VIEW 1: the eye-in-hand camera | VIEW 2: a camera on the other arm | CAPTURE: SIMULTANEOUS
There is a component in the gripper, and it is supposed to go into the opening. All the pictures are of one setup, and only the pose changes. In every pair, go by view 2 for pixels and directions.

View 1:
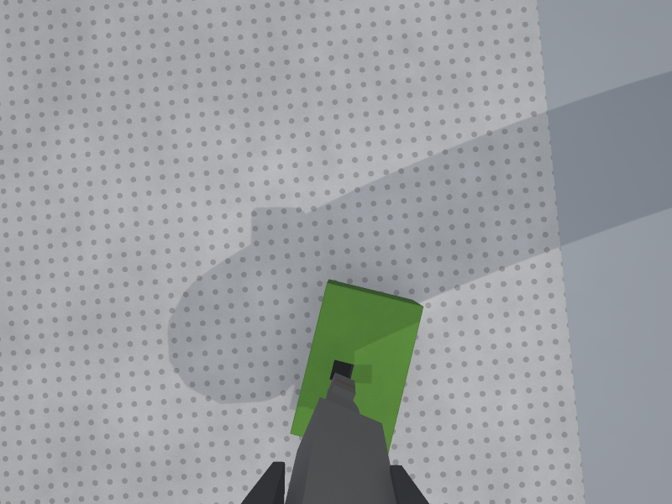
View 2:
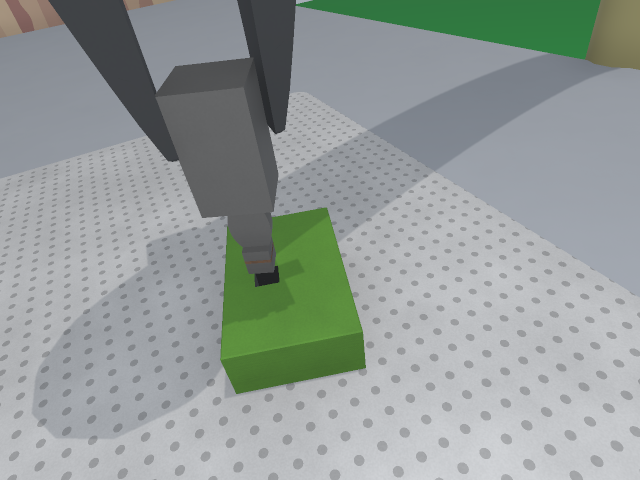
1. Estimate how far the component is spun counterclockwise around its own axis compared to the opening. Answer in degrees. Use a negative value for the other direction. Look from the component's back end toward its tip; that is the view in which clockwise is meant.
-9
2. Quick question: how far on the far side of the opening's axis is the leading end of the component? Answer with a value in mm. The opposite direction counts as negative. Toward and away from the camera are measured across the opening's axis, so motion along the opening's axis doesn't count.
-3
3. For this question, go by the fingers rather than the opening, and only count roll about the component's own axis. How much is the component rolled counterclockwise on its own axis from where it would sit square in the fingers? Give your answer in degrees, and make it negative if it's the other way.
-22

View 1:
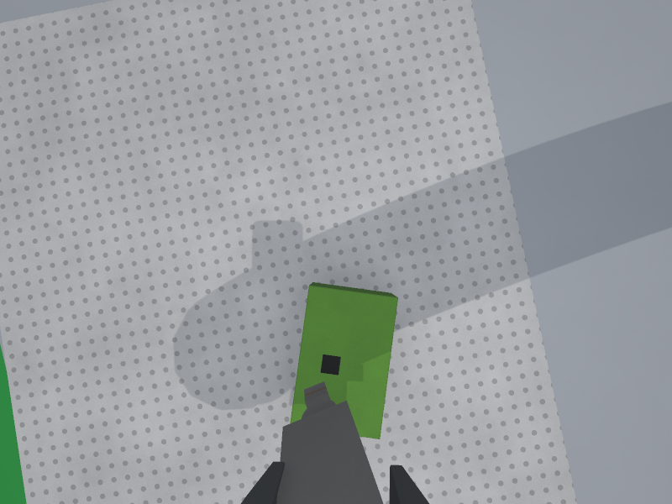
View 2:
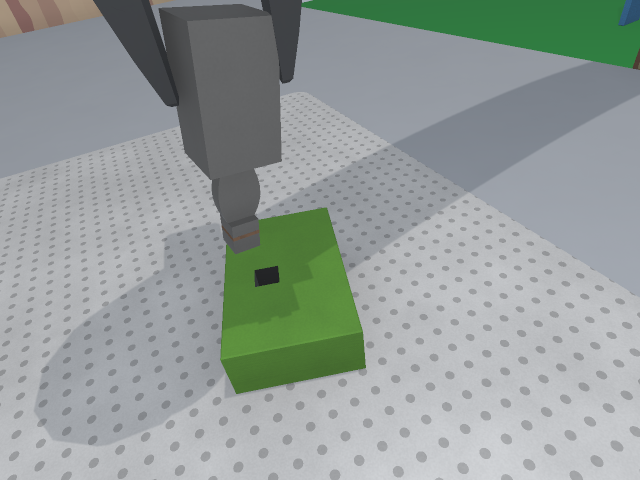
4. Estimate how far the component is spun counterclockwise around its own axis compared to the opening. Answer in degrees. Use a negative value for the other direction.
26
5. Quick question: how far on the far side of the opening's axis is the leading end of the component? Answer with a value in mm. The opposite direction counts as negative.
-6
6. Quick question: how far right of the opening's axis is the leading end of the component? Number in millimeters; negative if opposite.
-6
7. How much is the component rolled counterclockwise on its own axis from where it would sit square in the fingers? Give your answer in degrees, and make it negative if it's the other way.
19

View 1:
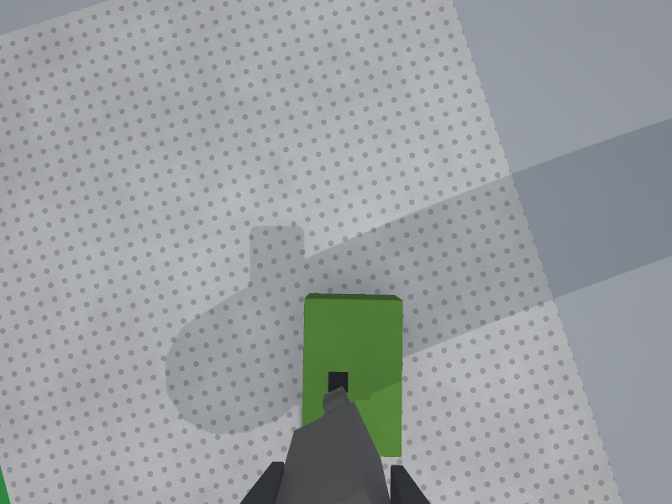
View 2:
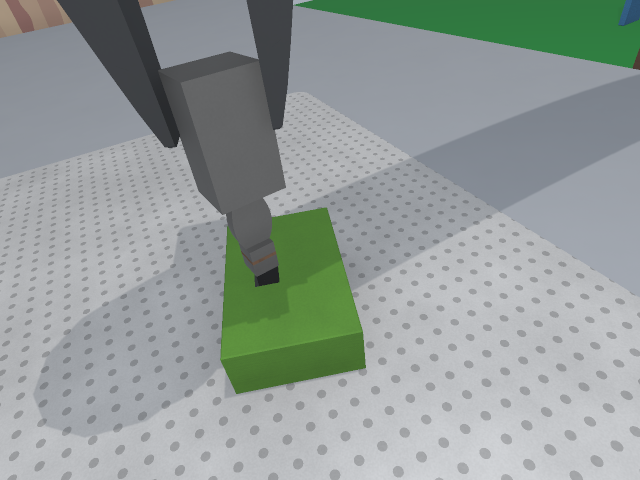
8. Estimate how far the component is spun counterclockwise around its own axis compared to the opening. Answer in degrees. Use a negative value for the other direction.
26
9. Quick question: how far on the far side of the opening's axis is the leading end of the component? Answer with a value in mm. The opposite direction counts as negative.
-4
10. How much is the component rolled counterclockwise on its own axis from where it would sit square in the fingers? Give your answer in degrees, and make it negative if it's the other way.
27

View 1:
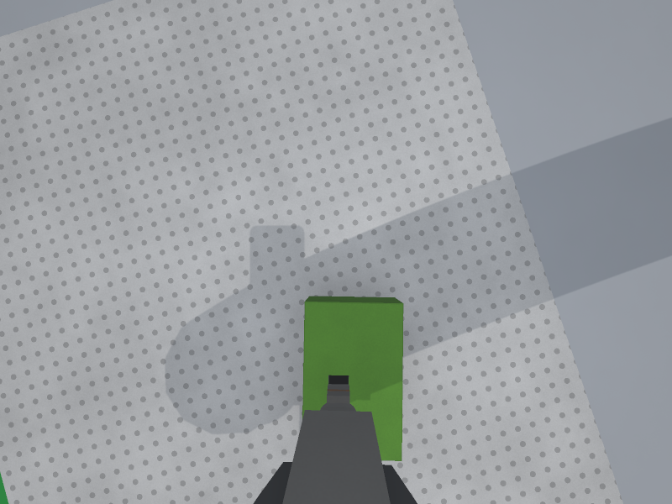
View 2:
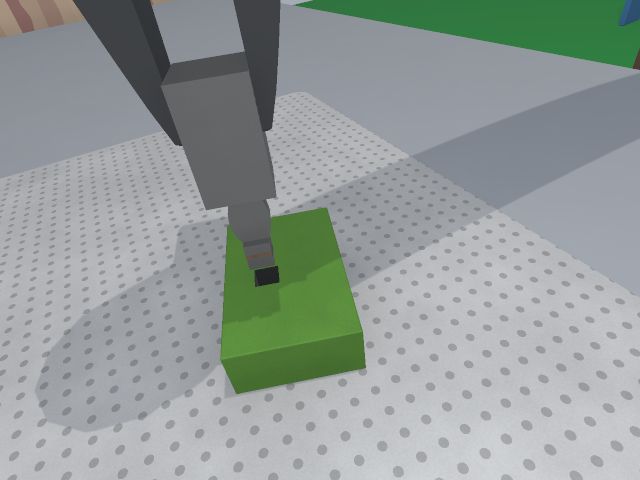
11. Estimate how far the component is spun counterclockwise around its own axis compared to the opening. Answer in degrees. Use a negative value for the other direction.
0
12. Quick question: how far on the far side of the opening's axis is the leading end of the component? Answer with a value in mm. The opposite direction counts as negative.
0
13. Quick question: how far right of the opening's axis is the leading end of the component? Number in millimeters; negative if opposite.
0
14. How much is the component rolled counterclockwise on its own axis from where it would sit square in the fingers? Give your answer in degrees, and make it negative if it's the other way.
0

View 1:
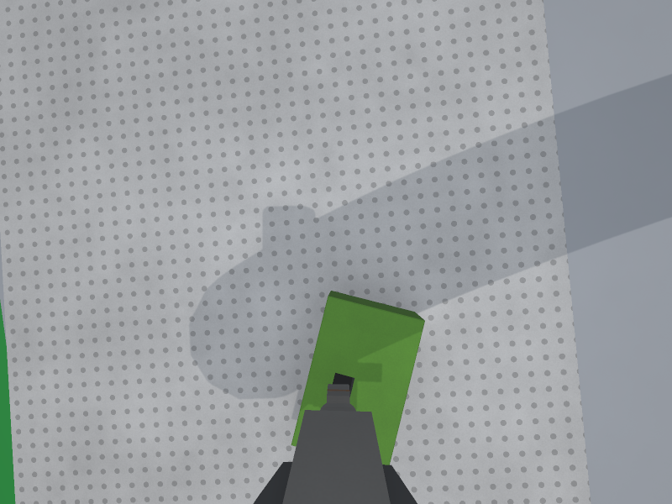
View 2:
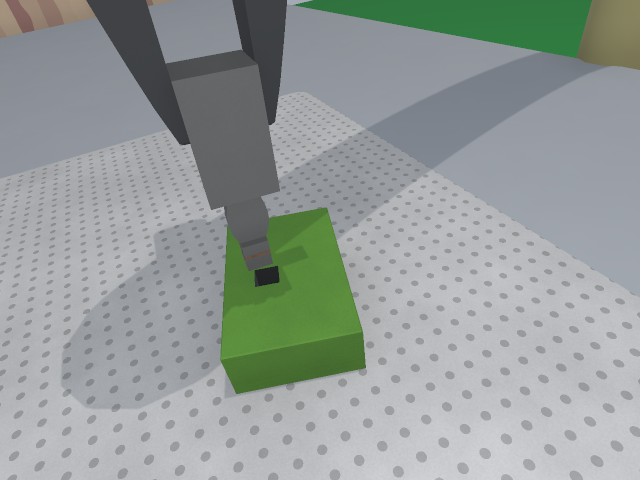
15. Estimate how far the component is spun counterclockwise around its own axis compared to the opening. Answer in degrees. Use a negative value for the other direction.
13
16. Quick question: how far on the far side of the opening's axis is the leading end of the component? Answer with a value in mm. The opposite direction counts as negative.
0
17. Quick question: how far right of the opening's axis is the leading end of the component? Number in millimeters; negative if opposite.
-2
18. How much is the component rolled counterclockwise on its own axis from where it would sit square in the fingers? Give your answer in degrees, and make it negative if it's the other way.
0

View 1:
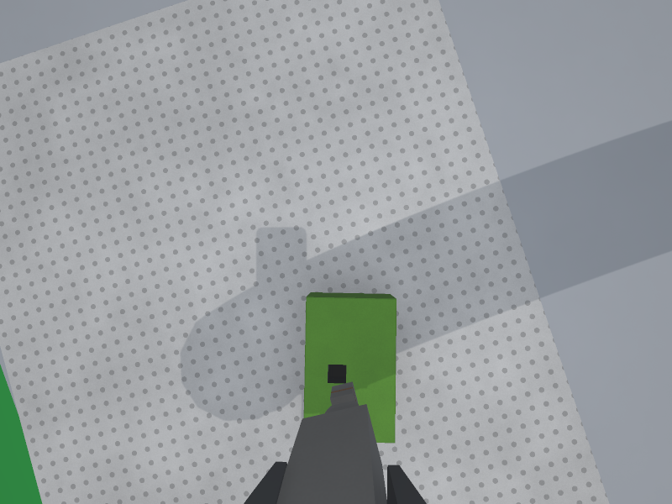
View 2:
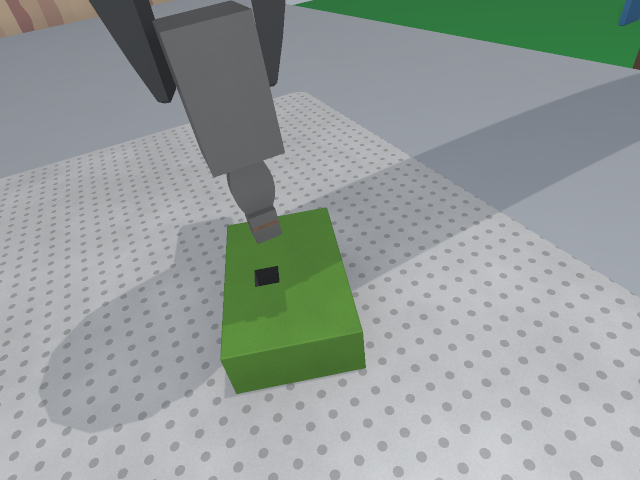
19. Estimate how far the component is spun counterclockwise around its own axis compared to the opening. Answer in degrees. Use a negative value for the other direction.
15
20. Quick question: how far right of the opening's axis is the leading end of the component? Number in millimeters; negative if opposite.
5
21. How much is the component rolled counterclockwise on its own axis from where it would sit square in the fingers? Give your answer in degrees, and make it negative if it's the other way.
15
